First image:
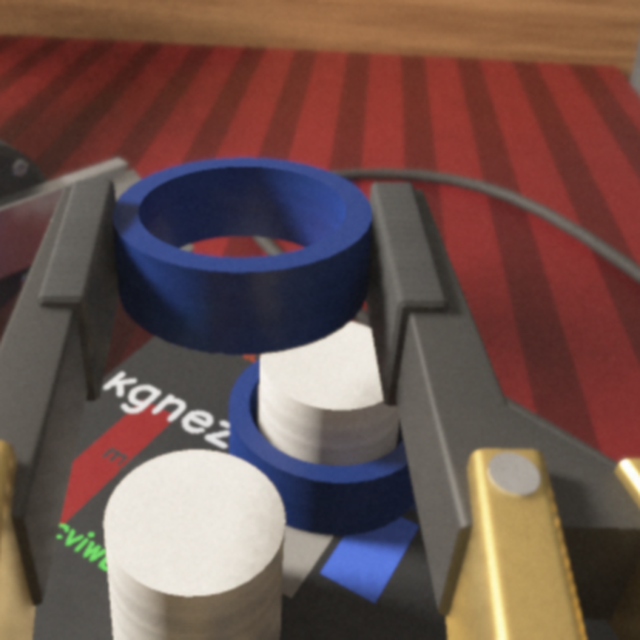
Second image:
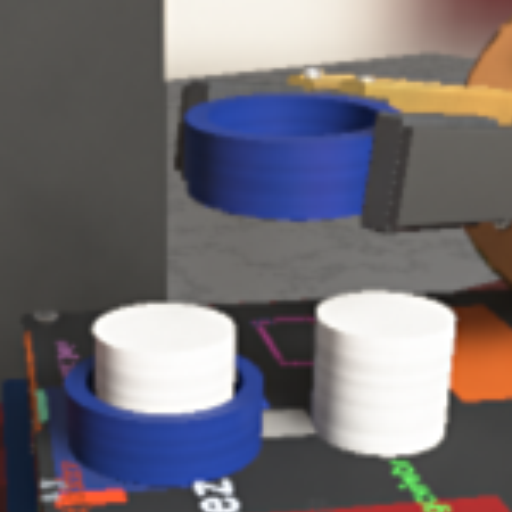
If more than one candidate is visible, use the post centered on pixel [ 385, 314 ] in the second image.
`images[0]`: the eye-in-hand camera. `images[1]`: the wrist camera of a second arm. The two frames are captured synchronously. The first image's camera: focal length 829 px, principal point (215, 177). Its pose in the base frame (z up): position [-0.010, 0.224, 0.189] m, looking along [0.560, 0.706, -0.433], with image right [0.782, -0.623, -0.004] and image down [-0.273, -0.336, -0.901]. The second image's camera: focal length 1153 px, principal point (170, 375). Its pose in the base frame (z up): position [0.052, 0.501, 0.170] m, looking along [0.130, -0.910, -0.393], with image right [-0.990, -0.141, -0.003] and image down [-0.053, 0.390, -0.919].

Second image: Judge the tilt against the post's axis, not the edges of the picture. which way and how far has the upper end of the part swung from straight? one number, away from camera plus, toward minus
-2°
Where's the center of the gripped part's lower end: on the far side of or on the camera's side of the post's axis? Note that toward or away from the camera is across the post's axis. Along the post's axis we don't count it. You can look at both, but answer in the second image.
camera's side
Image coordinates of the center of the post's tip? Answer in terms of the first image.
(194, 516)
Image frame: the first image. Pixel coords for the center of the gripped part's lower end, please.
(242, 282)
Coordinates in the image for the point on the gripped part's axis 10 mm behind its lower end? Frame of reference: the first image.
(241, 223)
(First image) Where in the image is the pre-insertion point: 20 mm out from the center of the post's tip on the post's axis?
(192, 406)
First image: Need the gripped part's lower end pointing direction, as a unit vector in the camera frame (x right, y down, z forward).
[0.02, 0.91, 0.40]
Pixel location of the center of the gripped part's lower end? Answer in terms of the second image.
(292, 189)
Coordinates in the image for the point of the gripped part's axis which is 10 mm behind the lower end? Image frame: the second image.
(294, 131)
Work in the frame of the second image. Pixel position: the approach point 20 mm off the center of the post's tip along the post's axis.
(393, 211)
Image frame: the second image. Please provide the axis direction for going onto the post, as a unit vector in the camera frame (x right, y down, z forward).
[0.00, 0.92, 0.39]
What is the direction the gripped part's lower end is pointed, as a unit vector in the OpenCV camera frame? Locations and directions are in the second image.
[0.01, 0.90, 0.43]
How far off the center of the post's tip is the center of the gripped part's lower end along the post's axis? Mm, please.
26.3 mm
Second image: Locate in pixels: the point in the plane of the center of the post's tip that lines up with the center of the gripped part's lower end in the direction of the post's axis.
(286, 330)
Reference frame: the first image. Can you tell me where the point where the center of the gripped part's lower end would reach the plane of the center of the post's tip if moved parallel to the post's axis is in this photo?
(240, 418)
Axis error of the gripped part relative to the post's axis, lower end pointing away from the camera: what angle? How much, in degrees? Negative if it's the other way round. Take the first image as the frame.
-2
